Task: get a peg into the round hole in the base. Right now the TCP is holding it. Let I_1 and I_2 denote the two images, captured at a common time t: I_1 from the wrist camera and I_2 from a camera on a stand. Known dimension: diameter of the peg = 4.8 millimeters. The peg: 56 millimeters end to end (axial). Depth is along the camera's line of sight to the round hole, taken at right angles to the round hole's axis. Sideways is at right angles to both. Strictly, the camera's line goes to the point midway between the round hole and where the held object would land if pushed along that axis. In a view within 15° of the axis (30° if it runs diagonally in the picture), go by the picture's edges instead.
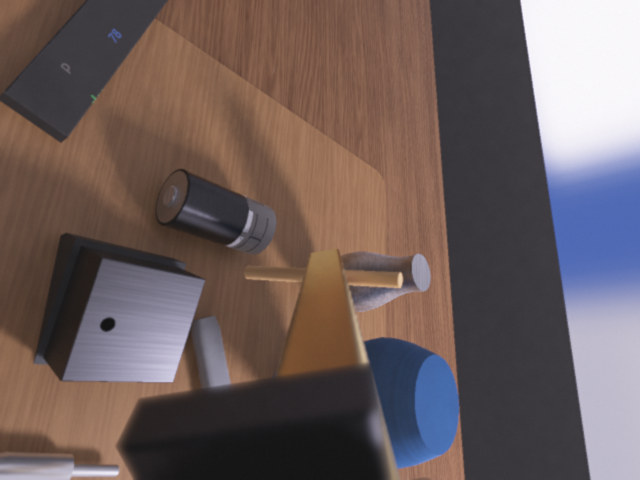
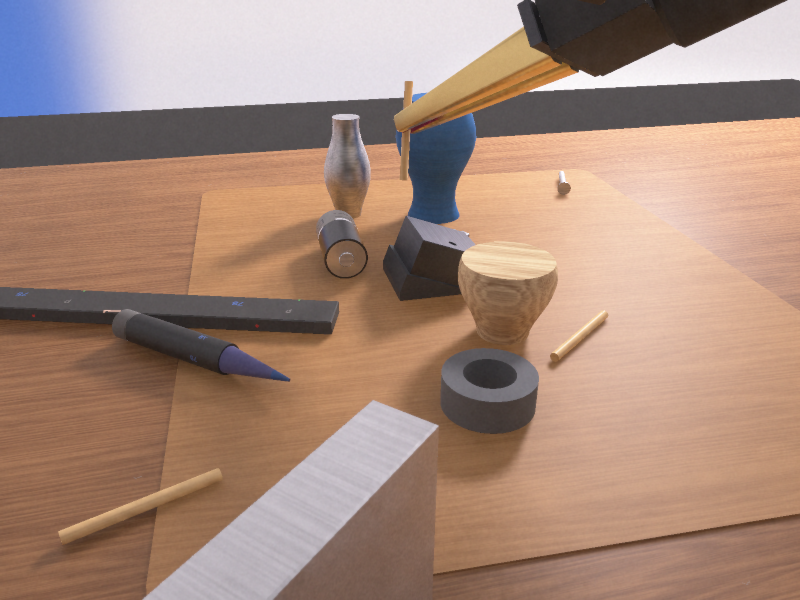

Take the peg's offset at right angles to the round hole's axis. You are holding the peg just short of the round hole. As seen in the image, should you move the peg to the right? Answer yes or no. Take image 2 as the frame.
Yes

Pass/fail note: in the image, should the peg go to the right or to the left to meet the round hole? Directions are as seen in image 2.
To the right

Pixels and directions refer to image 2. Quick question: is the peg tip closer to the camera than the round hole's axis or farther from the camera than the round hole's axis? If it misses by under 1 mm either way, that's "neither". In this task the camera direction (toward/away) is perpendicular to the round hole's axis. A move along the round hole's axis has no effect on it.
Farther

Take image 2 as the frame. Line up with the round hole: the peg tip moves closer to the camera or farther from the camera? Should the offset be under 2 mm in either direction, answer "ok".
Closer

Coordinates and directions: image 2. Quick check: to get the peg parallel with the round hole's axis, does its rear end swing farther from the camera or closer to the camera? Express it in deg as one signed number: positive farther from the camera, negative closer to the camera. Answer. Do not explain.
-10.5

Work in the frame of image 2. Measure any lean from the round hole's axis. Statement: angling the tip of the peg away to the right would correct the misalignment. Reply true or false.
false
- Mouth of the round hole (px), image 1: (107, 324)
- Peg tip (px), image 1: (248, 272)
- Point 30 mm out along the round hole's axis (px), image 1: (146, 356)
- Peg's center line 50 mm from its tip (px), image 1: (381, 279)
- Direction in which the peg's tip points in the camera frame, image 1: [-0.90, -0.01, 0.44]
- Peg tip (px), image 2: (403, 180)
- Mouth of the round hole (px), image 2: (452, 243)
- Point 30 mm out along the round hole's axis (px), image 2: (473, 195)
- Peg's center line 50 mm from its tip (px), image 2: (408, 92)
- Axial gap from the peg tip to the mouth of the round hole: 19.0 mm
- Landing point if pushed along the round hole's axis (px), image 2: (392, 209)
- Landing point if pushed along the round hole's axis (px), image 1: (219, 261)

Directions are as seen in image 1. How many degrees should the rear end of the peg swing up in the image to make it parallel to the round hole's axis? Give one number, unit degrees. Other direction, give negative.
-17.1

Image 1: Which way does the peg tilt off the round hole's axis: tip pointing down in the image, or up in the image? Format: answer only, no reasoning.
Down

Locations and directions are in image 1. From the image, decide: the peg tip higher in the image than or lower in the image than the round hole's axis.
Higher
